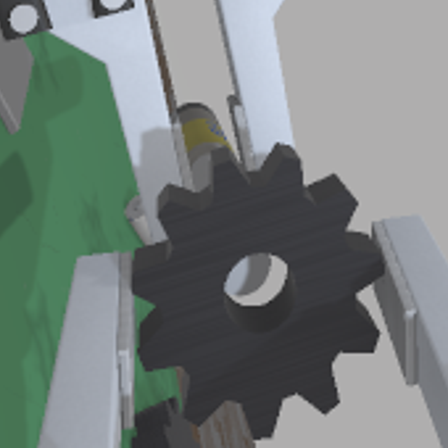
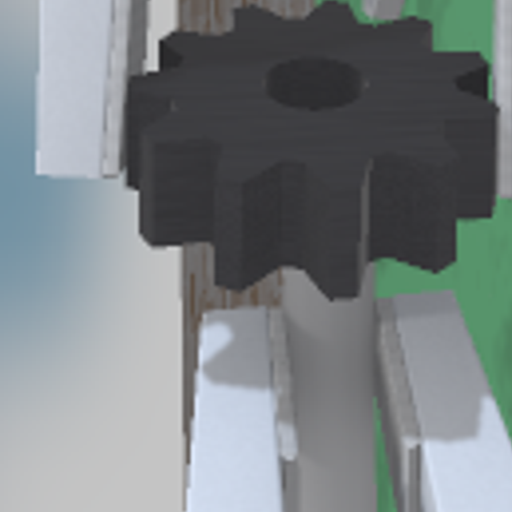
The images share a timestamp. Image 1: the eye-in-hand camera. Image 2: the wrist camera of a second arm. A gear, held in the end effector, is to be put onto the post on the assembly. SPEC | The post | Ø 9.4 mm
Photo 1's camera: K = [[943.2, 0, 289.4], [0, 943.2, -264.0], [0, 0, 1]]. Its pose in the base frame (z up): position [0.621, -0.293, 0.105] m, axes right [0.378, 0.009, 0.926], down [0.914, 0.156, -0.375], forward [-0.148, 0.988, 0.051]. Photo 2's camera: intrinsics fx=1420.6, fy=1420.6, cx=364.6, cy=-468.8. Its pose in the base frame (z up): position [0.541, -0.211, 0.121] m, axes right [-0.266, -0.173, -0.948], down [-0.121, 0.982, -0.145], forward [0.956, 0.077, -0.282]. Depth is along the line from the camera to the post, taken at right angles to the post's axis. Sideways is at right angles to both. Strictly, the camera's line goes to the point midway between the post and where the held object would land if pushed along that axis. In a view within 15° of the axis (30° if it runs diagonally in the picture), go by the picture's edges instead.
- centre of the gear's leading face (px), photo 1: x=253, y=269
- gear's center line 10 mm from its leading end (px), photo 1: x=259, y=291

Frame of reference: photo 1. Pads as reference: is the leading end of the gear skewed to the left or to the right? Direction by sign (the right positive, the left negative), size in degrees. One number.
0
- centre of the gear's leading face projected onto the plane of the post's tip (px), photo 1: x=252, y=265
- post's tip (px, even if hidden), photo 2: x=327, y=199
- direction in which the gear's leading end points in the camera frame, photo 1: [-0.13, 0.21, 0.97]
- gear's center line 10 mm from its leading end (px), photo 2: x=314, y=87

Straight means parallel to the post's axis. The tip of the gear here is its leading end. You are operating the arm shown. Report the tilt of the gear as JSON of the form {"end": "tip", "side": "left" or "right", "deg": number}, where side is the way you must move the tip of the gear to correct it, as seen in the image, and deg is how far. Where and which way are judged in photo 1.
{"end": "tip", "side": "left", "deg": 2}

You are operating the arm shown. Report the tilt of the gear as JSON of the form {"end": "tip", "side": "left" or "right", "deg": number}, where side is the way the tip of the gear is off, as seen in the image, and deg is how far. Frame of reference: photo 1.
{"end": "tip", "side": "right", "deg": 2}
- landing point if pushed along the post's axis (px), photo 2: x=312, y=196

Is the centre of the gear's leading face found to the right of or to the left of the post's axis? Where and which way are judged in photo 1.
right

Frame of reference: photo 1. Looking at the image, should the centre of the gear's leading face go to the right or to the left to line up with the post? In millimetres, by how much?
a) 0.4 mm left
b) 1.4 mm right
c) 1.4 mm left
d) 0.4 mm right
c
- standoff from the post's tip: 1.8 mm
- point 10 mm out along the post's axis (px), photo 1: x=249, y=284

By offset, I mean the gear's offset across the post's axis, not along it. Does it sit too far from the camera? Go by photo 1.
Yes.

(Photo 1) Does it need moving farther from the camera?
No.
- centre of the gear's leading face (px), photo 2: x=311, y=180
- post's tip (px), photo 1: x=241, y=263
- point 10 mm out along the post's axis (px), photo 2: x=326, y=107

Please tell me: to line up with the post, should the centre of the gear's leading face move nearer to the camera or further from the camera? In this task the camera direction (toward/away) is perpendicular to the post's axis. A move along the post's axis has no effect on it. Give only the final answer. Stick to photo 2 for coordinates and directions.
nearer

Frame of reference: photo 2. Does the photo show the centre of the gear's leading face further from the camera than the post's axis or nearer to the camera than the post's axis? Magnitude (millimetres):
further, 0.7 mm
